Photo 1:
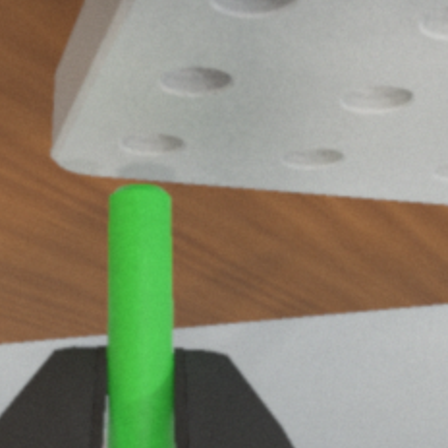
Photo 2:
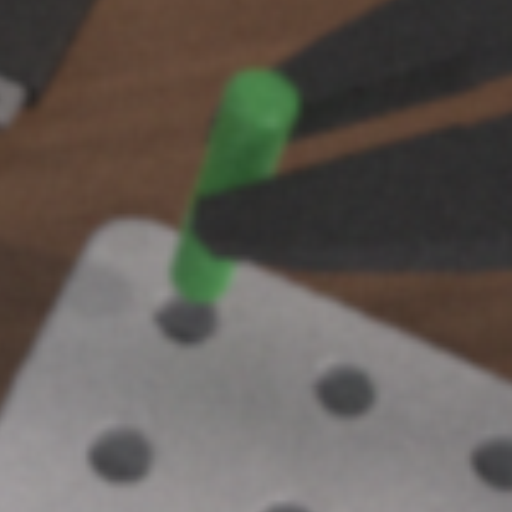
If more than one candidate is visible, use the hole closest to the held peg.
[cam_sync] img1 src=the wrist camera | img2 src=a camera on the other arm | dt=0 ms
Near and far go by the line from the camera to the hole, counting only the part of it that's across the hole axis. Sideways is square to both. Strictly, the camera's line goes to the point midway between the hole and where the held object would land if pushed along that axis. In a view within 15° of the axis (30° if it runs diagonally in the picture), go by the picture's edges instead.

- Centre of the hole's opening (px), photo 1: [152, 145]
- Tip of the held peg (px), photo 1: [139, 190]
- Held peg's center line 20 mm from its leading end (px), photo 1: [140, 323]
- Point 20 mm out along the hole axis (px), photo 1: [151, 271]
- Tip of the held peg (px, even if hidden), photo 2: [198, 279]
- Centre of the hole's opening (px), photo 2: [185, 316]
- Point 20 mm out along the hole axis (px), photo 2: [212, 243]
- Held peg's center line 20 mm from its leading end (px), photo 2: [224, 204]
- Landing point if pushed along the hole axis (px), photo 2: [188, 306]
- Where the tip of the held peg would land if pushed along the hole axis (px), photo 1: [140, 144]
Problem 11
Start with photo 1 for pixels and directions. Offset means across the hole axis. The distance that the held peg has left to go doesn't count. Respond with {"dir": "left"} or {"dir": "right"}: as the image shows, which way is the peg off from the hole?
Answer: {"dir": "left"}
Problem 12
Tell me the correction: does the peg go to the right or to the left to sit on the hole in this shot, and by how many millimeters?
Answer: To the right, 2 millimeters
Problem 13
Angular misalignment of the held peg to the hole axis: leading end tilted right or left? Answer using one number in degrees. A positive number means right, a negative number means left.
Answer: -1
